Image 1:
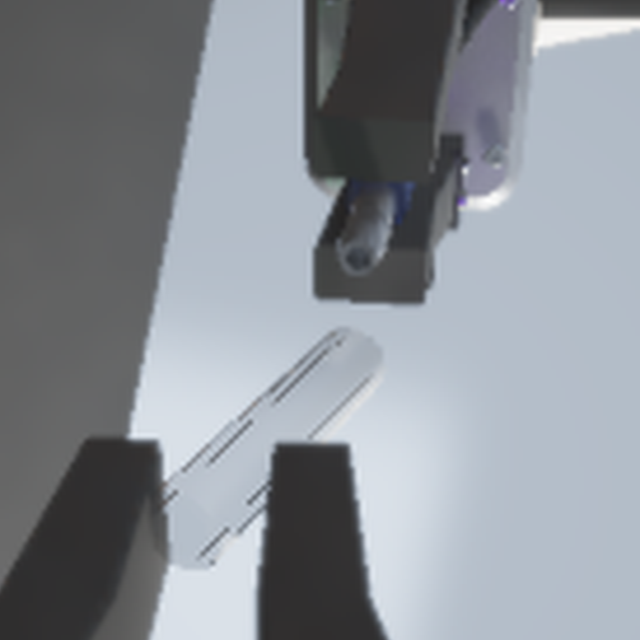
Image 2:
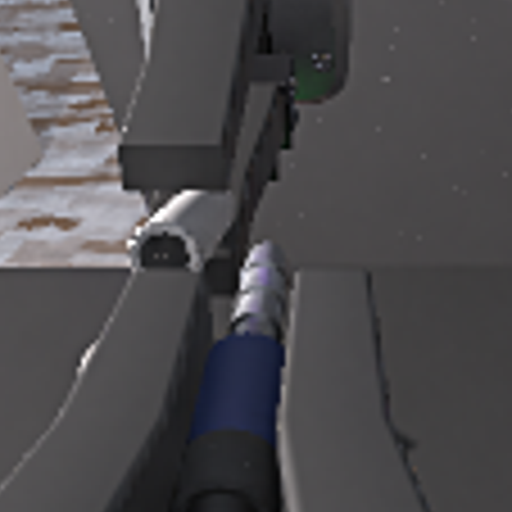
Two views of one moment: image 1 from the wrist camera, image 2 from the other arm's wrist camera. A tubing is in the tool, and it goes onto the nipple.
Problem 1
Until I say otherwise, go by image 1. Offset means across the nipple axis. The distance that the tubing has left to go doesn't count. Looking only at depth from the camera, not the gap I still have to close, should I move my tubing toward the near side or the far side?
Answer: Toward the near side.
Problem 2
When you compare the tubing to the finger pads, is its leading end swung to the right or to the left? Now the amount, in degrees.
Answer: right, 23°
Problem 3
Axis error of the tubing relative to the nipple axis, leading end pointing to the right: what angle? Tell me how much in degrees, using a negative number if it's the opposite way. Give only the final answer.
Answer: 16
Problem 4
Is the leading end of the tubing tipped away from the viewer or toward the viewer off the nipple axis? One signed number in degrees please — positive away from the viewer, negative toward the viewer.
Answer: -5
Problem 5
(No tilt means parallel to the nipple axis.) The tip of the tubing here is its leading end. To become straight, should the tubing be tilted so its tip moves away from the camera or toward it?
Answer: It should be tilted so its tip moves away from the camera.
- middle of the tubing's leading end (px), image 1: [352, 360]
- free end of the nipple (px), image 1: [357, 258]
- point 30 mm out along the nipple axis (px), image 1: [328, 352]
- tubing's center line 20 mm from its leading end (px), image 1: [287, 424]
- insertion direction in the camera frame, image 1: [0.12, -0.51, 0.85]
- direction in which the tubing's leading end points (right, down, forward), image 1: [0.40, -0.48, 0.78]
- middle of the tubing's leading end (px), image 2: [164, 257]
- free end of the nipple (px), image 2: [268, 259]
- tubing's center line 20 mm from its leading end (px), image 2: [186, 231]
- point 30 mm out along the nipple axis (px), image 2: [283, 169]
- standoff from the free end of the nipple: 1.5 mm
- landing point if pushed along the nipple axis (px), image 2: [162, 262]
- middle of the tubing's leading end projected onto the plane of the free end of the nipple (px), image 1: [353, 356]
